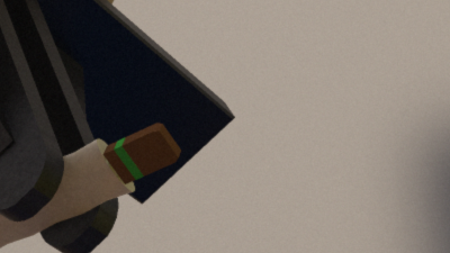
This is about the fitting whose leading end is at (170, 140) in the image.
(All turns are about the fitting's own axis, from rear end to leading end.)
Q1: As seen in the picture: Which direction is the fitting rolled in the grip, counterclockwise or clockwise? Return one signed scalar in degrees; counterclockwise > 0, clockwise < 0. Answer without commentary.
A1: -23.8
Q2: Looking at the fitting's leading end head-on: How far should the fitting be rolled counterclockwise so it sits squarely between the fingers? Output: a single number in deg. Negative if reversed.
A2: +23.8
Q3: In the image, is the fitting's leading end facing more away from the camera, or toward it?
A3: Toward
